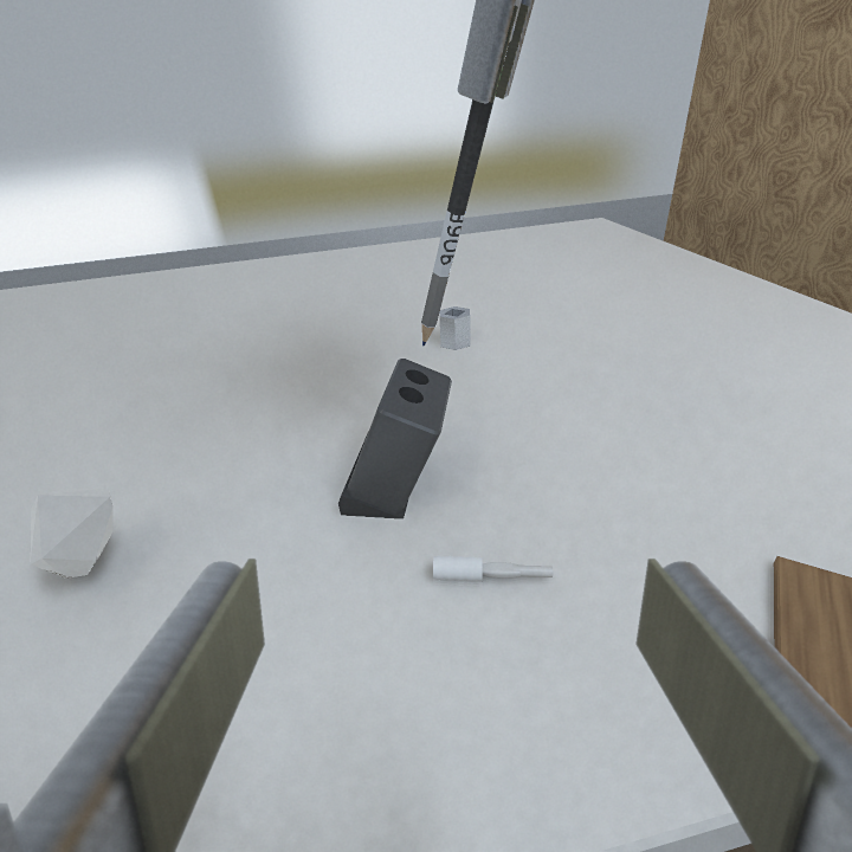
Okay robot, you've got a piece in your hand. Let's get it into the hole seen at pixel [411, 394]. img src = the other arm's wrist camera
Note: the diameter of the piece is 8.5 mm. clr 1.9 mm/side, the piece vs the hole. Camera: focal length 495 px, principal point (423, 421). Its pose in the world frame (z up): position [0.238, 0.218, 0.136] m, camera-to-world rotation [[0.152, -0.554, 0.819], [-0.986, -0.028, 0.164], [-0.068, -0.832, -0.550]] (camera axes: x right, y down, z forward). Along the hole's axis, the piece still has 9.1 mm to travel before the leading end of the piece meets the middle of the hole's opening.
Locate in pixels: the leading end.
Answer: (423, 345)

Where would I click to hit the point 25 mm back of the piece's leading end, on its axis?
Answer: (433, 304)

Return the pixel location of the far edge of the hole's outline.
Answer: (413, 388)

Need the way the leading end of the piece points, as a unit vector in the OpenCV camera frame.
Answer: [-0.19, 0.67, 0.71]

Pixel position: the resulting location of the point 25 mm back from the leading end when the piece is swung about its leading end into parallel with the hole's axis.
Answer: (441, 302)

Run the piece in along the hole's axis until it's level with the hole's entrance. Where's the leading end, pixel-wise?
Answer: (417, 360)

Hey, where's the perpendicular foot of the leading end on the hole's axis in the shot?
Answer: (417, 379)

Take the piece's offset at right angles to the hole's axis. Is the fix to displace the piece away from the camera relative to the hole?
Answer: No

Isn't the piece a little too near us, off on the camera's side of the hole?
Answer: No

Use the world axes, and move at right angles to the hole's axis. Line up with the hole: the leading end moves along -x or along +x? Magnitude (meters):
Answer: 0.033 m -x

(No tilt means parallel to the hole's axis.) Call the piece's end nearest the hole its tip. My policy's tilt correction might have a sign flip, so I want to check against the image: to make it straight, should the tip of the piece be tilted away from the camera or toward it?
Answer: The tip should be tilted toward the camera.

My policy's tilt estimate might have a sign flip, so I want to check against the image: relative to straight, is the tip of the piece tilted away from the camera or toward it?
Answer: The tip is tilted away from the camera.

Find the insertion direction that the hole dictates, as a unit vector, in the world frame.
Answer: [0.00, 0.41, -0.91]

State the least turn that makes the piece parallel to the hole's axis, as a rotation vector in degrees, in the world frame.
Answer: [7, 10, 4]

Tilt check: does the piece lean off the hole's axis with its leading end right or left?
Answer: right

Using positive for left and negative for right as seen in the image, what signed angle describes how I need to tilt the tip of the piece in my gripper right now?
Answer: 7°
